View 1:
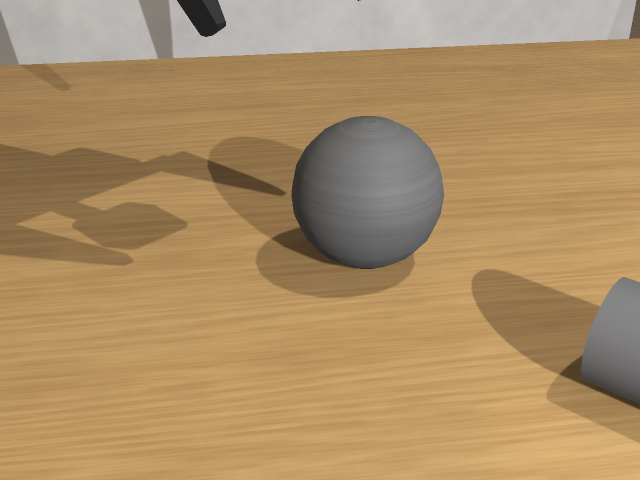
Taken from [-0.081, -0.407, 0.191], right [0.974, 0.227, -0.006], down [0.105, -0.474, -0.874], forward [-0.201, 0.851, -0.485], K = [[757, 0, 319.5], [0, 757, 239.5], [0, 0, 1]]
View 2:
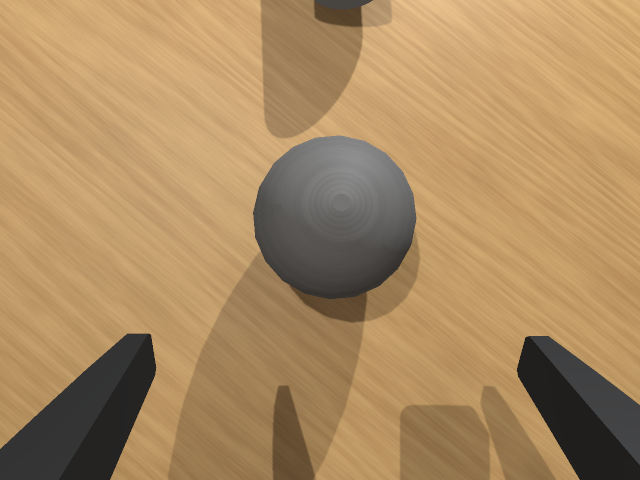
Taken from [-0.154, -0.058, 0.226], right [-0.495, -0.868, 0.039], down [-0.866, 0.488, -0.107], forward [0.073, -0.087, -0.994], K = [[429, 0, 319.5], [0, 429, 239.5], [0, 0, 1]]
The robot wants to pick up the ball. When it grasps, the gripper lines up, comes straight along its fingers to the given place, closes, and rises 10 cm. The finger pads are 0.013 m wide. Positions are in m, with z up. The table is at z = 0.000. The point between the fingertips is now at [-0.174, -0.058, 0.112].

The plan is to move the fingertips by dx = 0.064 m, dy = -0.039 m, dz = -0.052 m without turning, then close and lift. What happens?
It slips out of the fingers as they lift.

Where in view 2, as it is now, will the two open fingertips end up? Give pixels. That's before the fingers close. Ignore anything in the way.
[212, 139] and [451, 145]
